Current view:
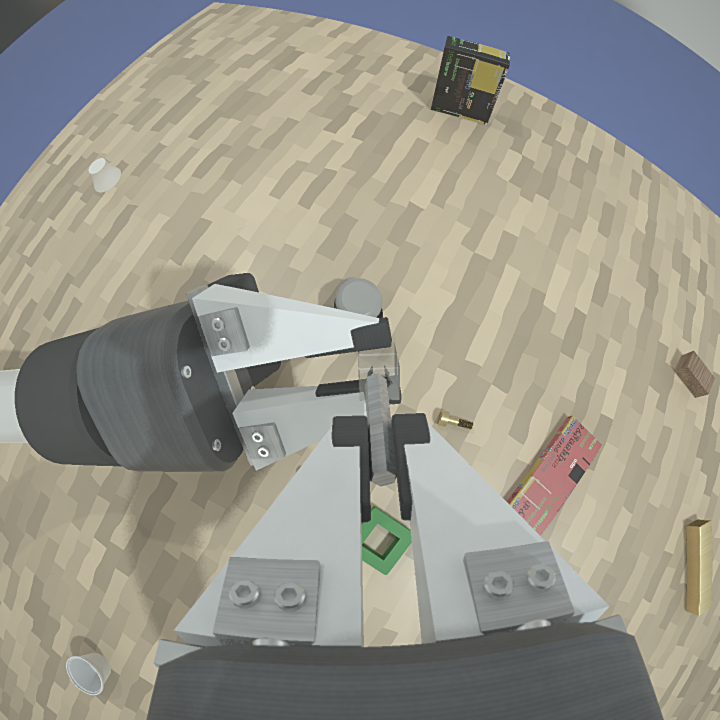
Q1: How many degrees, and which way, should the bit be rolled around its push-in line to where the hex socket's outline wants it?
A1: 18.4° clockwise.
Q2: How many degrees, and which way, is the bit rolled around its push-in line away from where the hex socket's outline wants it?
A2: 18.4° counterclockwise.
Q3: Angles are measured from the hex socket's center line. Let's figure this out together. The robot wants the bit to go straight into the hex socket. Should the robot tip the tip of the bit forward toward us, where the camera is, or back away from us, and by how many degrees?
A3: Back away from us, 7.4 degrees.
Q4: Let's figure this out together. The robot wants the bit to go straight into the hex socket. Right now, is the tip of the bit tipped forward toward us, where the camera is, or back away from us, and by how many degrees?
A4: Forward toward us, 7.4 degrees.
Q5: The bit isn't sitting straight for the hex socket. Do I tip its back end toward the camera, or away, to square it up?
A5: Toward
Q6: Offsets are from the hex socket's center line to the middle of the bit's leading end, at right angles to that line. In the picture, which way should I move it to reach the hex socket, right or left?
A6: right
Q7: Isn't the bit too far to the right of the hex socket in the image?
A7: No
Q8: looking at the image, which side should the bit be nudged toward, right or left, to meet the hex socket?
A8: right
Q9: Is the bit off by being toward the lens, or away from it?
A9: Toward the lens, 4 mm.
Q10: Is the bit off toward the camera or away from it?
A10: toward
